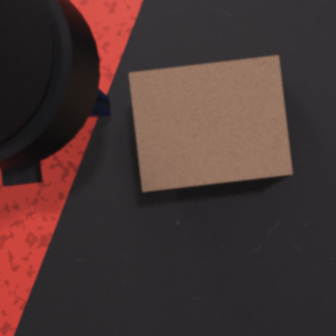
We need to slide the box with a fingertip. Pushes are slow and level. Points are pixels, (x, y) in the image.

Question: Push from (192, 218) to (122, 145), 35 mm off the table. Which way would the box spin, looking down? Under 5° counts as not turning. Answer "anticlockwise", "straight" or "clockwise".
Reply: clockwise
